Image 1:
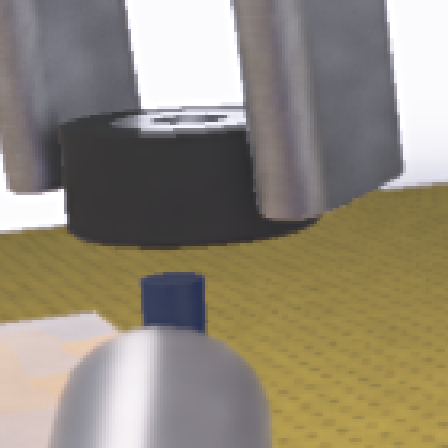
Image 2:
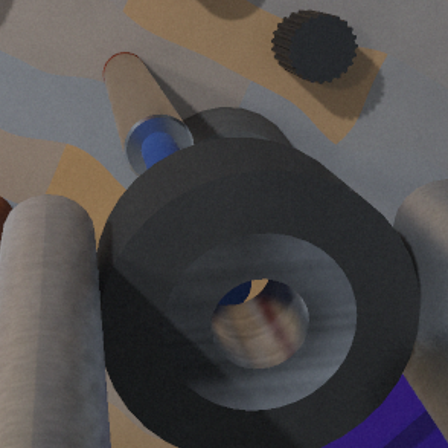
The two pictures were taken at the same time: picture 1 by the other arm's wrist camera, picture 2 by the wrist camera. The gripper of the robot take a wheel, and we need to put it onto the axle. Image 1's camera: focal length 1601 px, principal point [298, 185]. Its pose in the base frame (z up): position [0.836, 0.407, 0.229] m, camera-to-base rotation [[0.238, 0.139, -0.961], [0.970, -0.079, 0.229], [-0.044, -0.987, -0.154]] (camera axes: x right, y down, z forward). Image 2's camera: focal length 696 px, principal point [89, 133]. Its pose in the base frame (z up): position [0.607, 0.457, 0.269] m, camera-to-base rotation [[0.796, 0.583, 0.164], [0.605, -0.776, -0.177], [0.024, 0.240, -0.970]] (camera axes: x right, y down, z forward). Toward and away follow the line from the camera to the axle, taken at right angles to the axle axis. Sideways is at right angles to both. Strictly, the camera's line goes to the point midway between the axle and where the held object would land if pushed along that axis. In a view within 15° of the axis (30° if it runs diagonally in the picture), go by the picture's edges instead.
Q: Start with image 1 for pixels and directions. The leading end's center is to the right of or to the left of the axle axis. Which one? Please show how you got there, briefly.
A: Leading end at [195, 225], axle at [171, 278]
Gap along the axis ≈ 5.8 mm
Pushed straight on, it lands at [197, 270]
Its miss has a component of 26.3 px to the right
Scale that way ≈ 8.1 px/mm
Offset = 26.3 / 8.1 = 3.2 mm
Answer: Right
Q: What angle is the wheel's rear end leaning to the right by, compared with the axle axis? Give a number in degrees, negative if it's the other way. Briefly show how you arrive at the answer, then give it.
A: Leading end at [195, 225]
10 mm back along its center line: [190, 145]
If it were straight, that would be at [190, 145]
The difference has a component of 0.0 px to the left
At about 8.11 px/mm, that's 0.0 / 8.11 = 0.0 mm
Its rear end leans asin(0.0 / 10) = 0° that way
Answer: 0
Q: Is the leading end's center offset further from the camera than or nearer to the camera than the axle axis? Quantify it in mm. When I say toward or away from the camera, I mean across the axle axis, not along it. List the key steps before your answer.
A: Image 1: leading end at [195, 225], axle at [171, 278]
Image 2: leading end at [230, 267], axle at [220, 284]
Let g be the gap along the axis, d the offset away from image 1's camera, and s the offset to the right in image 1
s ≈ 3.2 mm
In image 1 it looks 6.5 mm out along the axis: 0.98 g + 0.21 d = 6.5
In image 2 it looks -1.3 mm out along the axis: 0.48 g - 0.83 d - 0.28 s = -1.3
Solving: g = 5.8 mm, d = 3.8 mm
Answer: 3.8 mm further
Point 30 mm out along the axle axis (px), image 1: [157, 33]
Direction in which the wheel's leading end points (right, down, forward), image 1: [0.04, 0.99, 0.15]
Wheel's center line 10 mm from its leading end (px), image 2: [251, 308]
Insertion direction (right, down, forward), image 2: [-0.02, -0.24, 0.97]
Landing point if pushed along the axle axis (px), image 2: [220, 247]
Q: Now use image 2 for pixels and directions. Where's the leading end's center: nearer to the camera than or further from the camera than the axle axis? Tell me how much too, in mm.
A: 4.7 mm nearer
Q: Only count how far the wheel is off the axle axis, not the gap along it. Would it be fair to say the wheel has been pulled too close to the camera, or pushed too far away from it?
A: pulled
